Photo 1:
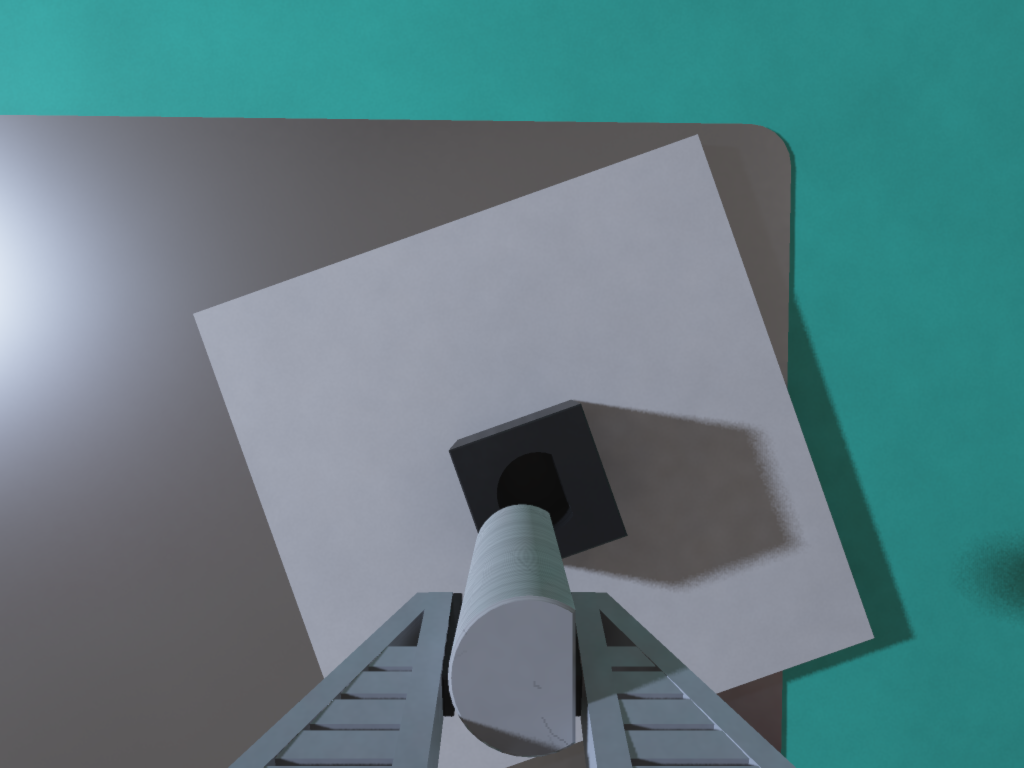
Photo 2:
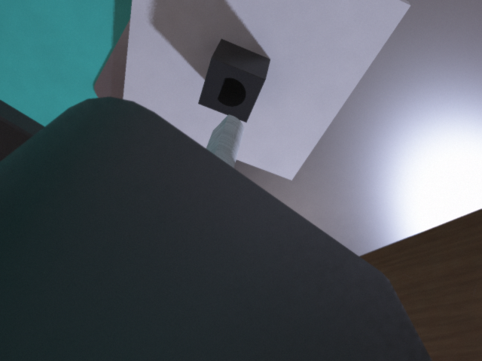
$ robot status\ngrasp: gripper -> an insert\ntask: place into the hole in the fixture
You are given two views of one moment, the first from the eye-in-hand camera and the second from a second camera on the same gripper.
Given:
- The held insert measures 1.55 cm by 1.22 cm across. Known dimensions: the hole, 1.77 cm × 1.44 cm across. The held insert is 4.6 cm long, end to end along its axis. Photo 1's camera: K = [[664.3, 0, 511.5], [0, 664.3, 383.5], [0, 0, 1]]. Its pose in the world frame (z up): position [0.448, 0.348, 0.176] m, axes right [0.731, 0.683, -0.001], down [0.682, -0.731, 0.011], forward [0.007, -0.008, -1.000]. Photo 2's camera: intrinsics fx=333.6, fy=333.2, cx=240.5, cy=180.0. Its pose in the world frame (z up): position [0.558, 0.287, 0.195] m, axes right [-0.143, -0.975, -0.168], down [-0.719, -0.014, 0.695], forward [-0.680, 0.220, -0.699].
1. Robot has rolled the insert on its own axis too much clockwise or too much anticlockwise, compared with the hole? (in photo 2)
clockwise
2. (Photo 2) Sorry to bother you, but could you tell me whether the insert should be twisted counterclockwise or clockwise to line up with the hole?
Counterclockwise
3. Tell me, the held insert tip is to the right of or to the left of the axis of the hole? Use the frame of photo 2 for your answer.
Right
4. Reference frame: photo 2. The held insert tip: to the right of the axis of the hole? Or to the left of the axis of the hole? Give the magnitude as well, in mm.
5 mm right
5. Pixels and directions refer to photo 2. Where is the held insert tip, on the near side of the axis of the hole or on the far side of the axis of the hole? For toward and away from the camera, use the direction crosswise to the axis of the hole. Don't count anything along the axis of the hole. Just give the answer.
Near side
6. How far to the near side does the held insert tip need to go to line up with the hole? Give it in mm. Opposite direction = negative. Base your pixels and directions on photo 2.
-2
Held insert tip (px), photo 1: [522, 551]
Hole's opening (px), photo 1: [538, 493]
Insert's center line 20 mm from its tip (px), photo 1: [524, 590]
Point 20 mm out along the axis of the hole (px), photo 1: [542, 512]
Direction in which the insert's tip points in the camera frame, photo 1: [0.00, -0.01, 1.00]
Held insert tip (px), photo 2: [228, 127]
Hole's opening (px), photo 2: [230, 92]
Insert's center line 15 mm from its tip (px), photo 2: [221, 147]
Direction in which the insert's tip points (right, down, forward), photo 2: [0.17, -0.69, 0.70]
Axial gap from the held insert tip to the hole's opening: 33 mm
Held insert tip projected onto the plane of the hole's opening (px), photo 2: [239, 92]
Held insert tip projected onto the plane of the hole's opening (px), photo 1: [519, 510]
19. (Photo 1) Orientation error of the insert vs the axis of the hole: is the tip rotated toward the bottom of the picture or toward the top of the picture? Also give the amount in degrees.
0.0 degrees
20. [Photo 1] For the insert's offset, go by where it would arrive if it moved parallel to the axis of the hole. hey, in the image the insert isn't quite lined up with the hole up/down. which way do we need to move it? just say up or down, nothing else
up
